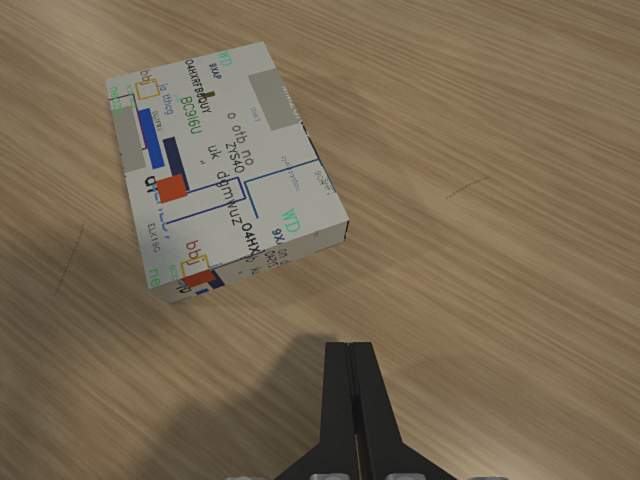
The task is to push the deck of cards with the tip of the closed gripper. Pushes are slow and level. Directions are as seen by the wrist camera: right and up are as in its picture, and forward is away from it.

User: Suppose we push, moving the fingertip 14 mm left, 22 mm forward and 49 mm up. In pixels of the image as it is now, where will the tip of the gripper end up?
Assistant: (302, 195)

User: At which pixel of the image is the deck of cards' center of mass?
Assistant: (222, 158)

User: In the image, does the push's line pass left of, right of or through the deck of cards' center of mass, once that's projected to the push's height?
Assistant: Right of it

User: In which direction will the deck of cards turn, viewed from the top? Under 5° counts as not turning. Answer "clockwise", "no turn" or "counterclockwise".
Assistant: counterclockwise
